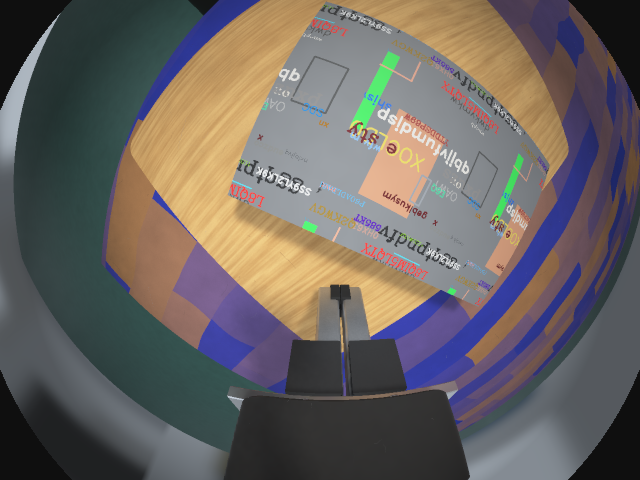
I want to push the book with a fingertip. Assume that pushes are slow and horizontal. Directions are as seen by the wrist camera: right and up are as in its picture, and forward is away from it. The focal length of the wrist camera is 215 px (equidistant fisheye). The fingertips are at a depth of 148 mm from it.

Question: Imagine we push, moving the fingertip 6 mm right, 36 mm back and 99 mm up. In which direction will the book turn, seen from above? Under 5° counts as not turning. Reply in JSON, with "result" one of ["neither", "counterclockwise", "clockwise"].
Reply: {"result": "clockwise"}

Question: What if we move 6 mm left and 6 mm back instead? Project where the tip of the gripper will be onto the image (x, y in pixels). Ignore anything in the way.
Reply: [330, 296]

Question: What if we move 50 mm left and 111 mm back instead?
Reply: [179, 389]

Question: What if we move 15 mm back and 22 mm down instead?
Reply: [340, 331]

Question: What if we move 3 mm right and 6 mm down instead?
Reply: [343, 302]
